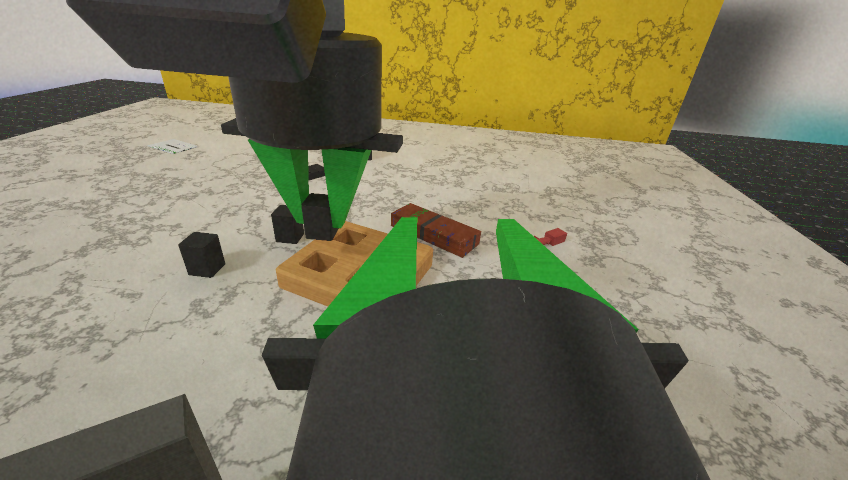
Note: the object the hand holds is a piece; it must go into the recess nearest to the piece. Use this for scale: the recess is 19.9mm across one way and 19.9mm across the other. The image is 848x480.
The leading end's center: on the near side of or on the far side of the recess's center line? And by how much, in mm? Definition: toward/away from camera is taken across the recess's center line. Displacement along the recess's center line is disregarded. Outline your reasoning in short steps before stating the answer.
Leading end at (322, 232), recess at (319, 260)
Gap along the axis ≈ 19.9 mm
Pushed straight in, it lands at (324, 255)
Its miss has a component of 4.1 px to the far side
Scale that way ≈ 0.77 px/mm
Offset = 4.1 / 0.77 = 5.3 mm
=> far side, 5.3 mm
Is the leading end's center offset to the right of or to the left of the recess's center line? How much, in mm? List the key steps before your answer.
Leading end at (322, 232), recess at (319, 260)
Gap along the axis ≈ 19.9 mm
Pushed straight in, it lands at (324, 255)
Its miss has a component of 5.5 px right
Scale that way ≈ 1.42 px/mm
Offset = 5.5 / 1.42 = 3.9 mm
=> right, 3.9 mm
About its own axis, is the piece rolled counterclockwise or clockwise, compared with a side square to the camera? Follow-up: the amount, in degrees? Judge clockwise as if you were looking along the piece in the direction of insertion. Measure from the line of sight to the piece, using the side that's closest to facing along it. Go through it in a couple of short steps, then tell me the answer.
Across its leading end, its midline runs from (309, 231) to (335, 234)
Square to the camera, that would run from (308, 234) to (336, 231)
So it's rolled about 20° clockwise
=> clockwise, 20°
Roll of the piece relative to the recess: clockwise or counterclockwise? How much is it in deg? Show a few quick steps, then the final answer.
Across its leading end, its midline runs from (309, 231) to (335, 234)
Matched to the recess, that would run from (311, 229) to (333, 236)
So it's rolled about 19° counterclockwise
=> counterclockwise, 19°
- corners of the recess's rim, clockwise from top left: (299, 263), (317, 250), (339, 257), (322, 271)
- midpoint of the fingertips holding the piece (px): (321, 224)
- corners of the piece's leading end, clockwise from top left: (313, 225), (339, 227), (332, 241), (304, 238)
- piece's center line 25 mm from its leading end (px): (319, 201)
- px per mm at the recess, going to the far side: 0.8
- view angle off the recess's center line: 55°
